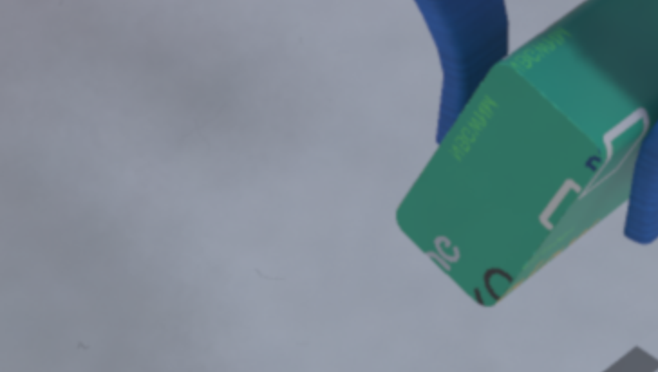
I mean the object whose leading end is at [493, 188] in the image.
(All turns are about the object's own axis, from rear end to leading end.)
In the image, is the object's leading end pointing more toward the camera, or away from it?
Toward

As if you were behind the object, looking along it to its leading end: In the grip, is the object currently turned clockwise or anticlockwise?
Anticlockwise

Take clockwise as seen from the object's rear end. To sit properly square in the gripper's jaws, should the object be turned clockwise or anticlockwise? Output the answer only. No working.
Clockwise
